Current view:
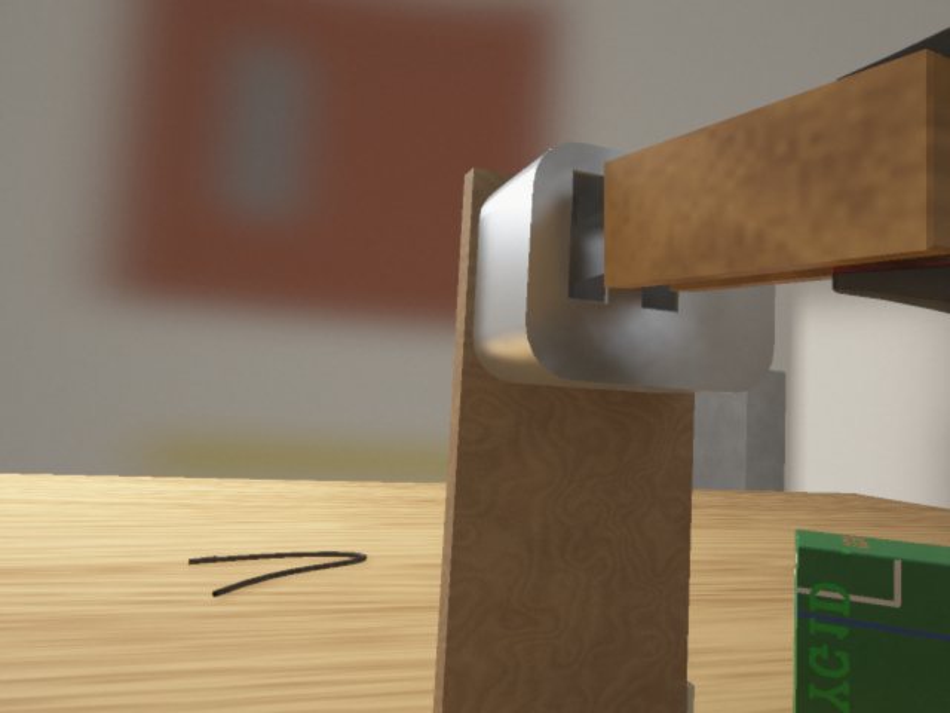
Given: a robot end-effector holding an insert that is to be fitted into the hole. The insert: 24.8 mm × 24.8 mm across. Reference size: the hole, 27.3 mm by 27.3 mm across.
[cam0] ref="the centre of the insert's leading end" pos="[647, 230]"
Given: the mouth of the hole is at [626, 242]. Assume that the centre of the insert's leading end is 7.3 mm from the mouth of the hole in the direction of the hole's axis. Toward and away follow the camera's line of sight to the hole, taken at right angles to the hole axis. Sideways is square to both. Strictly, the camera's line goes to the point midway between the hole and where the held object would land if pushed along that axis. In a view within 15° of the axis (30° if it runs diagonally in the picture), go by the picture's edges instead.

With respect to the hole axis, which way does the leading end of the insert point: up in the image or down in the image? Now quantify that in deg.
up, 7°

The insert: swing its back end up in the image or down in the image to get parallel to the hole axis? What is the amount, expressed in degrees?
up, 7°

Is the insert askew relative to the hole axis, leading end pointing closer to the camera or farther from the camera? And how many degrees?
closer, 8°

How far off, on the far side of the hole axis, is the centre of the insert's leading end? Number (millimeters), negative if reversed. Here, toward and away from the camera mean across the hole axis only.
0.6

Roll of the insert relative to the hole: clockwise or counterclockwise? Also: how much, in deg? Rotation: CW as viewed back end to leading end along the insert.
counterclockwise, 5°

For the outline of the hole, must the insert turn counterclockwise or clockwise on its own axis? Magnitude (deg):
clockwise, 5°

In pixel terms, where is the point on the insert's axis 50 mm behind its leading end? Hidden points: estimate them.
[898, 179]

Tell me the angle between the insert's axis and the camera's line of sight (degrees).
46°

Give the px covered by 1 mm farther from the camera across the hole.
3.8

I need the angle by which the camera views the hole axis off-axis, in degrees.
35°

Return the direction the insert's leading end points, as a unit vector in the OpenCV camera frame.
[-0.51, 0.00, 0.86]

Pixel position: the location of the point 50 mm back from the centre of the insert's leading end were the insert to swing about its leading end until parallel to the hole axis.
[857, 148]

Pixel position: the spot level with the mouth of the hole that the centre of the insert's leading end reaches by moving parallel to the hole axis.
[627, 238]
